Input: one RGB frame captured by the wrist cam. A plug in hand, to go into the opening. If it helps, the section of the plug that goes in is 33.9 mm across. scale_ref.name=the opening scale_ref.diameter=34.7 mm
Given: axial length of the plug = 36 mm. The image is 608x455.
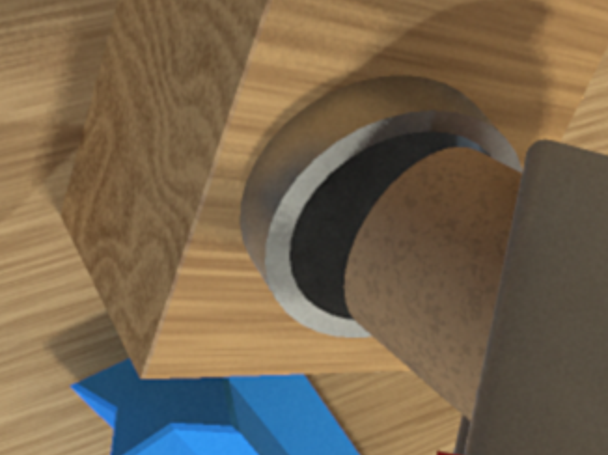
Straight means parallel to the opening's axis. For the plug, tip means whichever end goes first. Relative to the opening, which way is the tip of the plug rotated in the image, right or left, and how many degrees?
Left, 16 degrees
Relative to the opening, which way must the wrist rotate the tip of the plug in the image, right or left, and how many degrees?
Right, 16 degrees
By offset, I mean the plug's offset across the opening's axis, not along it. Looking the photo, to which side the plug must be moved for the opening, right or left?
Left
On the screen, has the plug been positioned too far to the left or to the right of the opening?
It has been positioned too far to the right.
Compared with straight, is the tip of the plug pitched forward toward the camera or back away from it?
The tip is pitched forward toward the camera.
